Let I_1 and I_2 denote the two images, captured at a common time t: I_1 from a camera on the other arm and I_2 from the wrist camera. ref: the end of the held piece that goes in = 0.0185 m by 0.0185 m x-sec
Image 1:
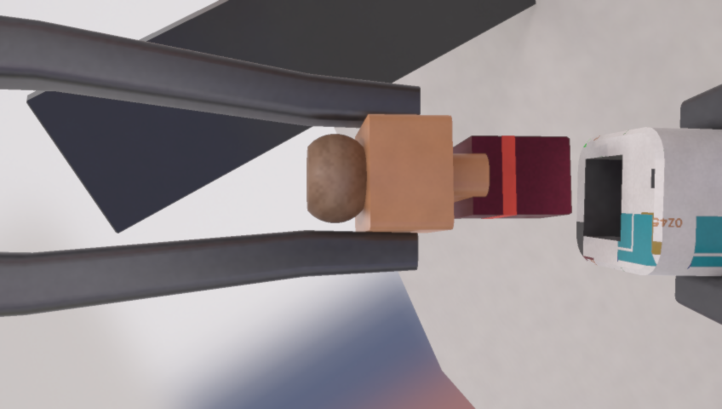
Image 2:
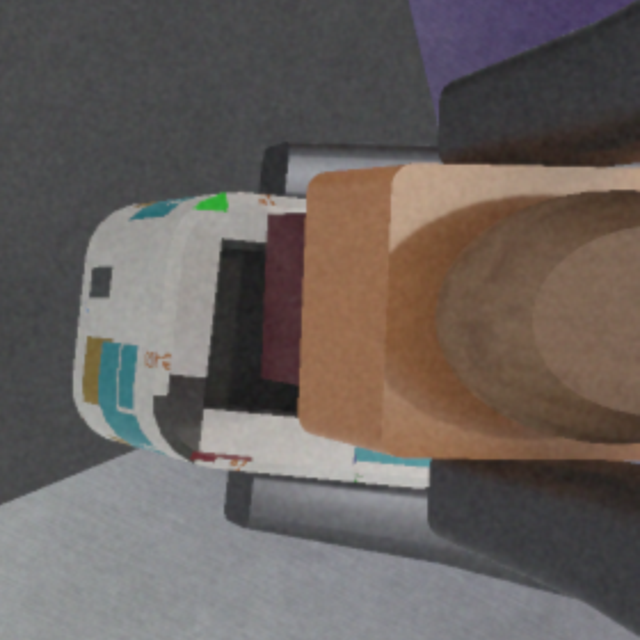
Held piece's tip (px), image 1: (556, 179)
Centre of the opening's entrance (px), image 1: (601, 197)
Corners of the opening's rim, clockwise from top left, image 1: (585, 158), (623, 154), (620, 241), (583, 236)
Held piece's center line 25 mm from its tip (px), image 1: (458, 179)
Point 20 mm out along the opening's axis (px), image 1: (524, 196)
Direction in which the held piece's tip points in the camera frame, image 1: [0.99, 0.00, 0.11]
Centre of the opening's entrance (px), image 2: (295, 331)
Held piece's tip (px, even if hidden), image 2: (341, 297)
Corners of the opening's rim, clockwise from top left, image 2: (221, 238), (387, 255), (368, 424), (202, 408)
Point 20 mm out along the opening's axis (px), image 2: (367, 336)
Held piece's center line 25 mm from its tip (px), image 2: (445, 304)
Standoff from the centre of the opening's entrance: 12 mm
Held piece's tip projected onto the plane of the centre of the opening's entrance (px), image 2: (299, 296)
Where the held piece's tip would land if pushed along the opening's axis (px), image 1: (602, 180)
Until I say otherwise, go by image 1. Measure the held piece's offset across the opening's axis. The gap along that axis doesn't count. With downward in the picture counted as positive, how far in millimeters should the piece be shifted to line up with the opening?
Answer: +4 mm
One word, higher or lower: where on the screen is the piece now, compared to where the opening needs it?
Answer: higher
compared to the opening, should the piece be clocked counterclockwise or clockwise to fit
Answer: clockwise
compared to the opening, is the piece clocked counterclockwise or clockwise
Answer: counterclockwise
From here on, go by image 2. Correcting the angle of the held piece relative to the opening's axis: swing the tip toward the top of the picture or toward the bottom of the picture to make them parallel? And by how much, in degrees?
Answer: 1° down
